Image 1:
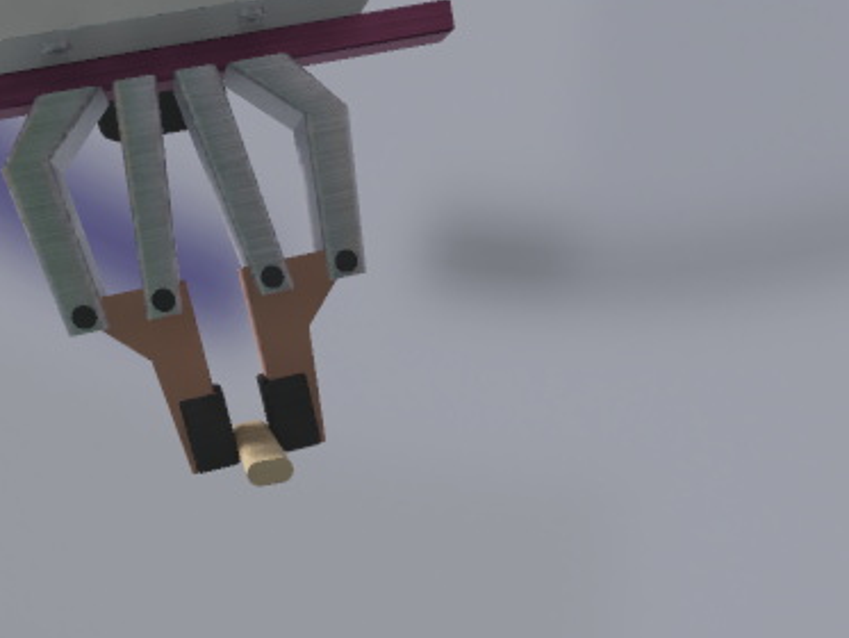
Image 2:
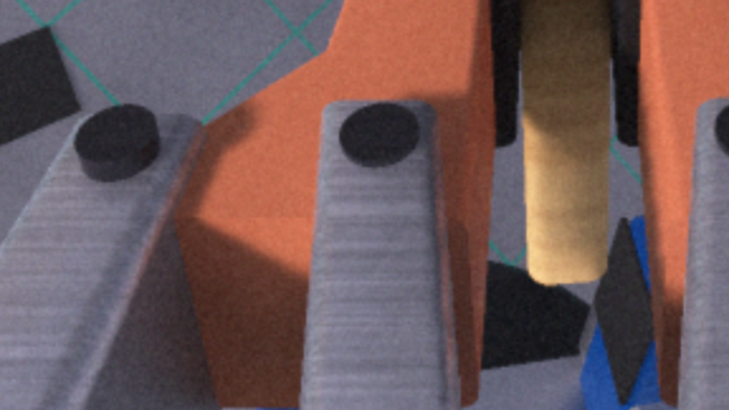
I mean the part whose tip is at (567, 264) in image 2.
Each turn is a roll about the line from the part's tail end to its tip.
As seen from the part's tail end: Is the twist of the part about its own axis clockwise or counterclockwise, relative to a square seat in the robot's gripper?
counterclockwise

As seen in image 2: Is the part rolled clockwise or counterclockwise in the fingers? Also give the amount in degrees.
4.8° counterclockwise

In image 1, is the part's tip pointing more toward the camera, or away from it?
toward

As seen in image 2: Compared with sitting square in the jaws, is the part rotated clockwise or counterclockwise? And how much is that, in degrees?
4.8° counterclockwise
